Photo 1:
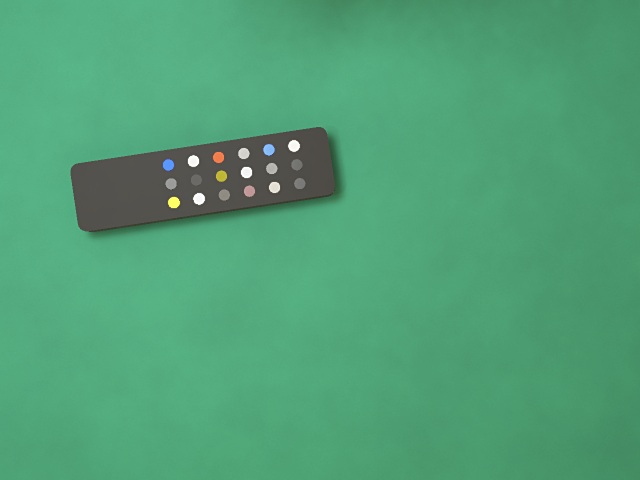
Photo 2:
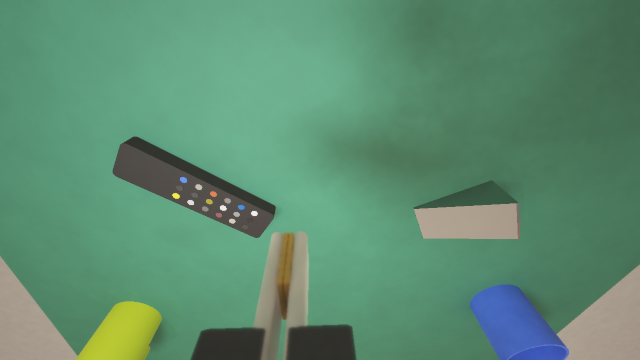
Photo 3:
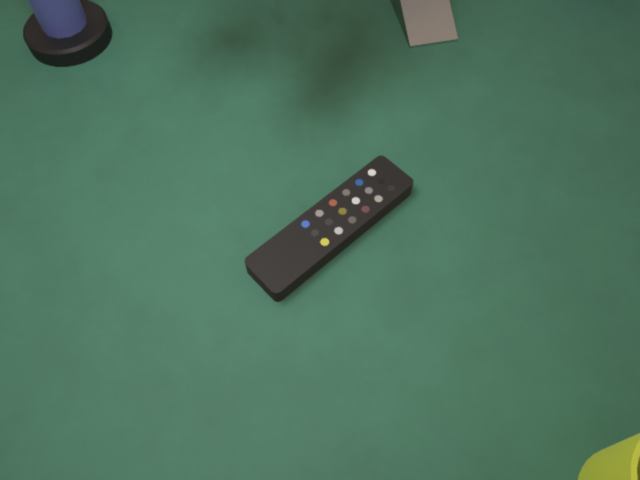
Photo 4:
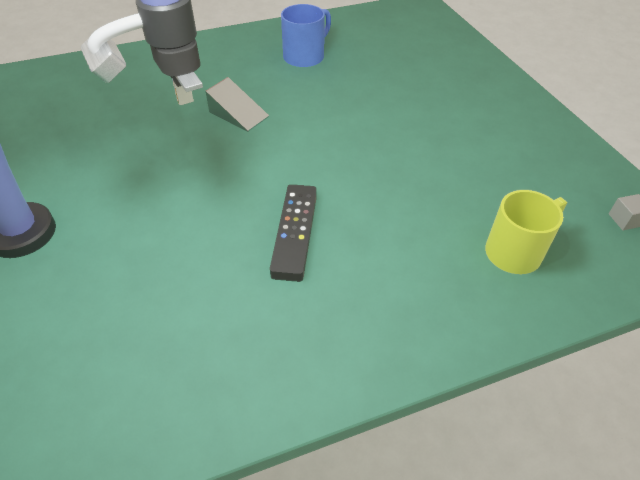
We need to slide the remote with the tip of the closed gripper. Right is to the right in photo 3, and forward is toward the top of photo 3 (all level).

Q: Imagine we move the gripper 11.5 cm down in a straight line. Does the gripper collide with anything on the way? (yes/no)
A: no
